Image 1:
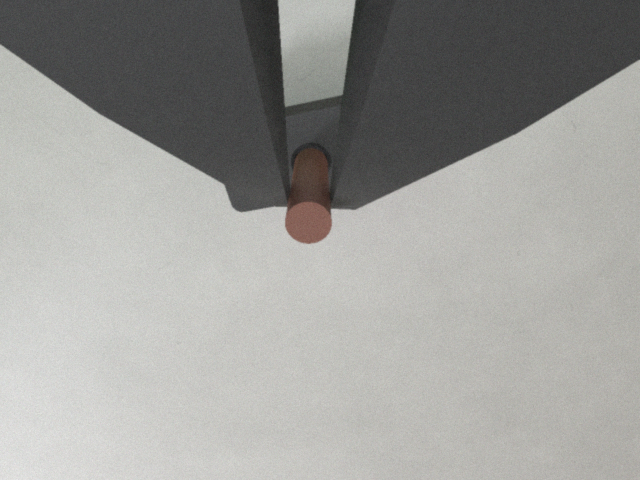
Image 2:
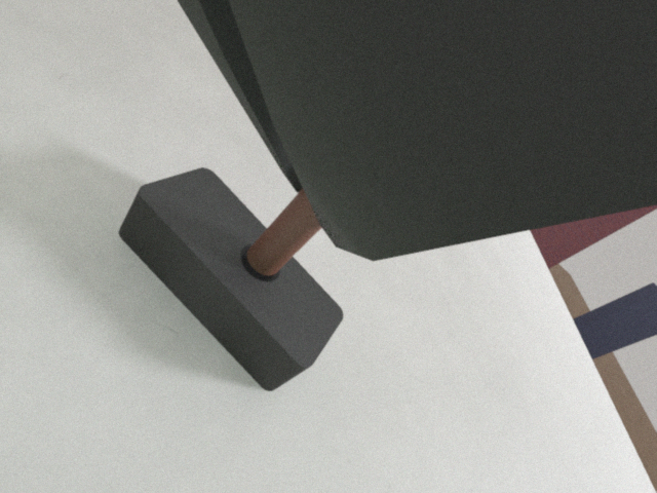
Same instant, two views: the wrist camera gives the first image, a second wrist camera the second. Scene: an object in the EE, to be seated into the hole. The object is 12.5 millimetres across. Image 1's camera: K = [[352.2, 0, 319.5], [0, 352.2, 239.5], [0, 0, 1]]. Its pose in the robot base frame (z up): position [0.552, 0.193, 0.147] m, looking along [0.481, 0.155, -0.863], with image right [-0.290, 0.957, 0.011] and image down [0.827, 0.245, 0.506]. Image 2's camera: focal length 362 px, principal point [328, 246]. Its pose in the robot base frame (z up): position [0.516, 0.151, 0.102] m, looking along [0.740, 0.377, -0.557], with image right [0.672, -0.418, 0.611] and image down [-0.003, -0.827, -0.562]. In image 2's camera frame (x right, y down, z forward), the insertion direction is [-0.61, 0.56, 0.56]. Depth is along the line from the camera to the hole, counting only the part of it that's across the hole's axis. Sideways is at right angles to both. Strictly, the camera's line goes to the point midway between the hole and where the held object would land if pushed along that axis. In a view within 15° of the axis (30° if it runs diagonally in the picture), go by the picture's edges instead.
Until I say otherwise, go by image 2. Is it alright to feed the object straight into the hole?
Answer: Yes. It's lined up and straight, so slide it straight in.
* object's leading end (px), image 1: [311, 164]
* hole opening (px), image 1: [311, 162]
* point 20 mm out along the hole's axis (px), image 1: [310, 181]
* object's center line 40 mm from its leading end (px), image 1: [309, 208]
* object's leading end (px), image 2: [263, 260]
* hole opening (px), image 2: [261, 262]
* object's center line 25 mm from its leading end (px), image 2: [304, 216]
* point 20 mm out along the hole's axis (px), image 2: [292, 228]
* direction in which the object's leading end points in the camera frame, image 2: [-0.61, 0.56, 0.56]
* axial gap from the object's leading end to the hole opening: 2 mm
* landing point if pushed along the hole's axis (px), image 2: [261, 262]
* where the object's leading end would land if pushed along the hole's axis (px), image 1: [311, 163]
